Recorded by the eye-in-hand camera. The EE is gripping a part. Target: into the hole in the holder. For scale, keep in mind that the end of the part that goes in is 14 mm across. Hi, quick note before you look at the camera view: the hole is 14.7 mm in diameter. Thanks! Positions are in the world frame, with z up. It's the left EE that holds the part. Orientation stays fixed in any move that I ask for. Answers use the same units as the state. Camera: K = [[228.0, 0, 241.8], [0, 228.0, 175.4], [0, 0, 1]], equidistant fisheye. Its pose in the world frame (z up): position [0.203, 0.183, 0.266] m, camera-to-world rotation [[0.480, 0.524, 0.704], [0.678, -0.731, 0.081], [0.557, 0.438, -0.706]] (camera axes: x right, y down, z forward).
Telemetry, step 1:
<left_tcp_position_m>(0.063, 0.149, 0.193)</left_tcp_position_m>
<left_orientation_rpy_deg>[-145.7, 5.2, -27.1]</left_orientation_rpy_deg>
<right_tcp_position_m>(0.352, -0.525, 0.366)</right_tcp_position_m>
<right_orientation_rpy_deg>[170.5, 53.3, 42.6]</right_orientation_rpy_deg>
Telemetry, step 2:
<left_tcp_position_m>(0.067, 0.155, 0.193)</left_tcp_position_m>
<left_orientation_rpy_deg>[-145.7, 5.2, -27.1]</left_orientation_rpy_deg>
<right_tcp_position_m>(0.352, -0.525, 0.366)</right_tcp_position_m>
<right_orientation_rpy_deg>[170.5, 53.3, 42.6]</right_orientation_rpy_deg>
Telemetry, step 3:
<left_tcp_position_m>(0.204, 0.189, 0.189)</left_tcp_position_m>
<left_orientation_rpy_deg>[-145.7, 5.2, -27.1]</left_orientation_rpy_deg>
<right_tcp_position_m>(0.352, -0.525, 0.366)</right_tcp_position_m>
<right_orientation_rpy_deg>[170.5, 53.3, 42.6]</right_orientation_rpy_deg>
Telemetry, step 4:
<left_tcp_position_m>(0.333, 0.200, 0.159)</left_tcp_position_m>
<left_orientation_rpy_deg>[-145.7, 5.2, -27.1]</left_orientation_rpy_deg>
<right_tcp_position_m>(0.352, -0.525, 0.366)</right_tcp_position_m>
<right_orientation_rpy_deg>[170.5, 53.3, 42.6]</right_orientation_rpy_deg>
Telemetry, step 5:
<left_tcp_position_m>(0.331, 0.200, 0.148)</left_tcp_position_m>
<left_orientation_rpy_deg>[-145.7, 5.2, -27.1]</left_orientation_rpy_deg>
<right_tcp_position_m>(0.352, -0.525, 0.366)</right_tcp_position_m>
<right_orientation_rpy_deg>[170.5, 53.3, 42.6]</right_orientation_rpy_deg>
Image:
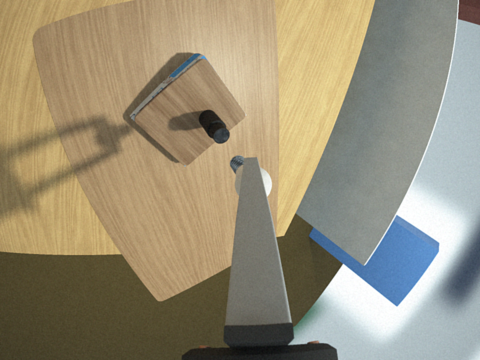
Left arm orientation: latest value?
[-145.7, 5.2, -27.1]
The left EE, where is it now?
(0.331, 0.200, 0.148)
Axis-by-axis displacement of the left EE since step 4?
(-0.002, 0.000, -0.011)
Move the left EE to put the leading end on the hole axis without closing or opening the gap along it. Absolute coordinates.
(0.332, 0.203, 0.149)
